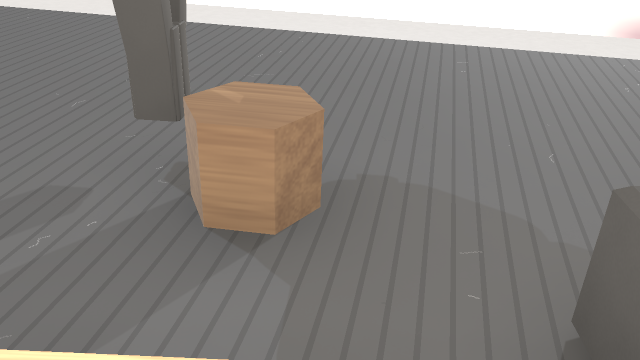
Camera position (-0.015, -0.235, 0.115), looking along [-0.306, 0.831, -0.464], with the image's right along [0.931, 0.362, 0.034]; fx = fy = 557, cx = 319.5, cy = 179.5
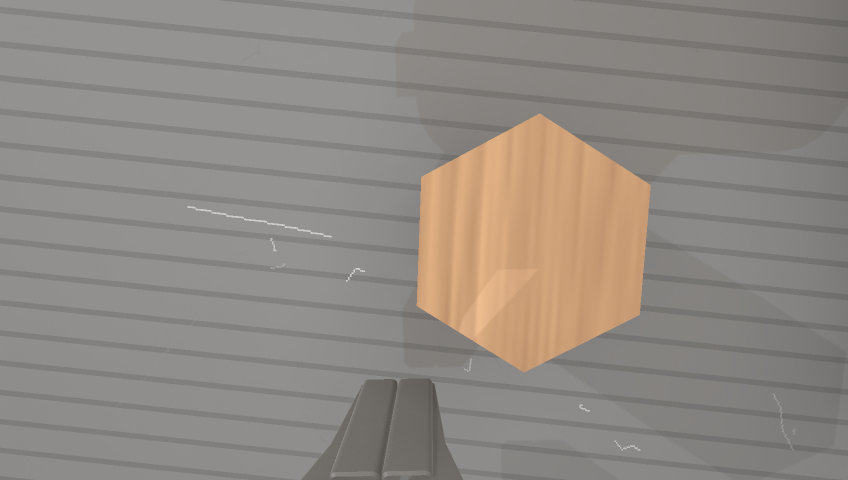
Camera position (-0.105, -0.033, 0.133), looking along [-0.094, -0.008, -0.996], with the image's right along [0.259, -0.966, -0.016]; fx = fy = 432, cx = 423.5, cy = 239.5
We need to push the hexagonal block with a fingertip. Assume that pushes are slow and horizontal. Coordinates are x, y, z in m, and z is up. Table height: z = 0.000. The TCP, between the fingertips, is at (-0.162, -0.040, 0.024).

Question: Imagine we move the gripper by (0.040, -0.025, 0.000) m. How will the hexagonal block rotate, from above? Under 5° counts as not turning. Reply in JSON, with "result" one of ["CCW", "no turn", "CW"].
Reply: {"result": "CCW"}

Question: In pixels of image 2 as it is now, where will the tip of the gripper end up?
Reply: (533, 299)
